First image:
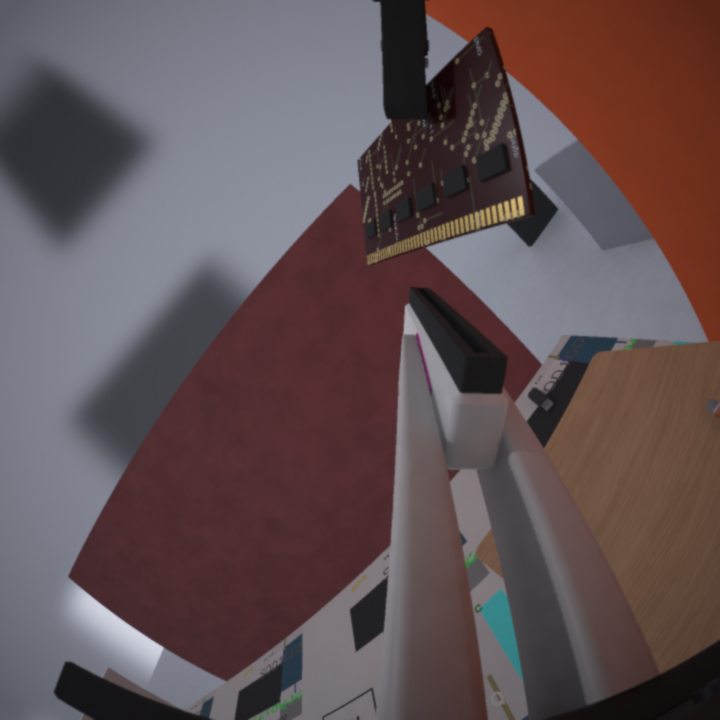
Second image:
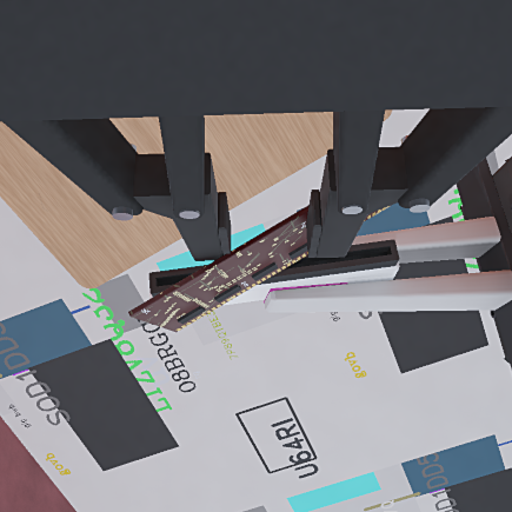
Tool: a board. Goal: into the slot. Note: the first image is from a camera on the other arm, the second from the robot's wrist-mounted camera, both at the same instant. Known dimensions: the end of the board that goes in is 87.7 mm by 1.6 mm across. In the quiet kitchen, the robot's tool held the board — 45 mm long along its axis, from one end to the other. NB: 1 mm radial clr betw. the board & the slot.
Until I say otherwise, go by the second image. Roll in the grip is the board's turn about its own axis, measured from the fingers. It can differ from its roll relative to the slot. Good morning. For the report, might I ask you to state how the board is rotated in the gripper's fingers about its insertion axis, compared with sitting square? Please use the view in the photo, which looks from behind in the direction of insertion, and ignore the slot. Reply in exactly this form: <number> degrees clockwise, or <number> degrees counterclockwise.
27.8 degrees counterclockwise
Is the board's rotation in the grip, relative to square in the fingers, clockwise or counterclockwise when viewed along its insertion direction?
Counterclockwise
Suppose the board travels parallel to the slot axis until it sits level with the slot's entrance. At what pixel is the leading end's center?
[282, 282]
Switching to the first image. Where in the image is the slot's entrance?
[439, 307]
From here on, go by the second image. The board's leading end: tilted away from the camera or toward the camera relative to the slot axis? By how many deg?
away, 8.6°
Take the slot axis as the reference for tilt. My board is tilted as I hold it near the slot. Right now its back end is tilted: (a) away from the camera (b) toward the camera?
b
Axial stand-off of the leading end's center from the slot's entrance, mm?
17 mm
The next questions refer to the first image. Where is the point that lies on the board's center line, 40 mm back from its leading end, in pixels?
[406, 123]
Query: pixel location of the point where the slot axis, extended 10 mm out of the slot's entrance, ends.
[442, 274]
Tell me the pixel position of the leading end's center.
[421, 248]
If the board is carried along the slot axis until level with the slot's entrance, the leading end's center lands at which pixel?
[418, 307]
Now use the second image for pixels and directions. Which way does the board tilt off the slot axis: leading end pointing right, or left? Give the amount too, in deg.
right, 8.0°
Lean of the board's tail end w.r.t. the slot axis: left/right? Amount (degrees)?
left, 8.0°
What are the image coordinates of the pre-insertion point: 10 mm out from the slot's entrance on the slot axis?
[274, 256]
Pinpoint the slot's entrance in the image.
[274, 266]
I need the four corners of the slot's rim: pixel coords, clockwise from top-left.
[156, 277], [389, 246], [391, 254], [157, 286]
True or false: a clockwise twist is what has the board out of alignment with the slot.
False
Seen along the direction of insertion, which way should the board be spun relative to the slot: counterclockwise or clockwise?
It should be spun clockwise.
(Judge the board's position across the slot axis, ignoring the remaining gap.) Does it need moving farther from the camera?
Yes.
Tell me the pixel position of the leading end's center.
[283, 266]
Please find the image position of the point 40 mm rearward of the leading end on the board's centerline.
[266, 238]
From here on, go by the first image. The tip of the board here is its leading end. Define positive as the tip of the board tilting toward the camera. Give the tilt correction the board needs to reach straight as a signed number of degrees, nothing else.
-8.2
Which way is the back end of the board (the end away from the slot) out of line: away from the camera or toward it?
Away from the camera
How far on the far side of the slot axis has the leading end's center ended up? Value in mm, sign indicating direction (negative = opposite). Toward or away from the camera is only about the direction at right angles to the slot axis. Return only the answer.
-3
